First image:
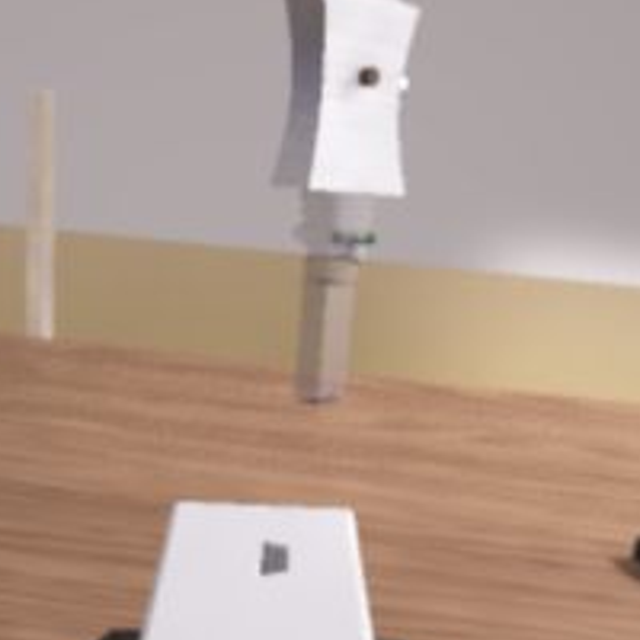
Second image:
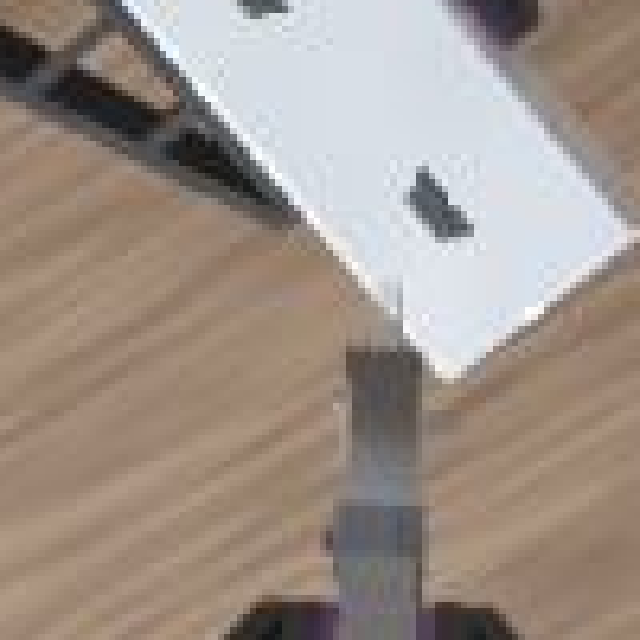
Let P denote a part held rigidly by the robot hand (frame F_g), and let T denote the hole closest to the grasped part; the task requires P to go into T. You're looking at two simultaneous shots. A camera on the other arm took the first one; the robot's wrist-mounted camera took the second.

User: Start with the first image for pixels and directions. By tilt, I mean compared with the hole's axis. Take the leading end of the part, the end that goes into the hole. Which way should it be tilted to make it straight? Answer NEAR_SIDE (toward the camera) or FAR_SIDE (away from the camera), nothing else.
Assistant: FAR_SIDE

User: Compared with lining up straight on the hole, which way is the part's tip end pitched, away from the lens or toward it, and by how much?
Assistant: Toward the lens, 7.5°

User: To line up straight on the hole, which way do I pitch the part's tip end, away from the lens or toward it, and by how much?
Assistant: Away from the lens, 7.5°

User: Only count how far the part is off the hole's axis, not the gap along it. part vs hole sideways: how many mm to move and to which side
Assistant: 5.0 mm, left

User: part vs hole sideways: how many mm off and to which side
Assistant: 5.0 mm, right
